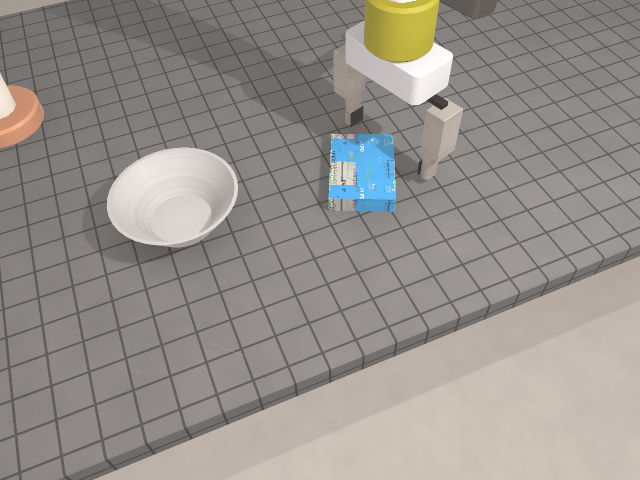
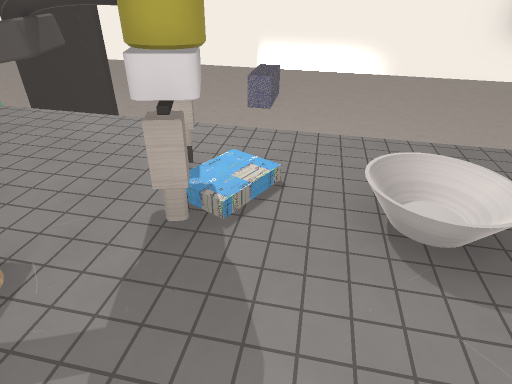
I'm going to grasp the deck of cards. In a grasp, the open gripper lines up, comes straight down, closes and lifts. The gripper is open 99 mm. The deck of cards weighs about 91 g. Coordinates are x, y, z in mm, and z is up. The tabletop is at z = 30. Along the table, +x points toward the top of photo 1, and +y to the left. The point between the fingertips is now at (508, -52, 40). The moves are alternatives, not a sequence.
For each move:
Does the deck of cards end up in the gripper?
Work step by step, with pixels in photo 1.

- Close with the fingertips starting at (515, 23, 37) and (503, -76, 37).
Open fingertips: (319, 144) and (411, 150)
Their height above the table: 7 mm
Way in: clear.
The fingers overlap it by 11 mm from their tips.
Width at the pads: 66 mm
Once gripped, the pads press on it head-on.
Weight: about 91 g
Center of mass: (361, 171), 39 mm horizontally from the middle of where it's gripped
The pads can hold that.
Answer: Yes

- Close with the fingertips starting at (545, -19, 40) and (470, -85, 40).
Open fingertips: (356, 123) and (423, 170)
Their height above the table: 10 mm
Way in: clear.
The fingers overlap it by 9 mm from their tips.
They meet a corner or a slope.
That's too steep for friction to hold.
Answer: No
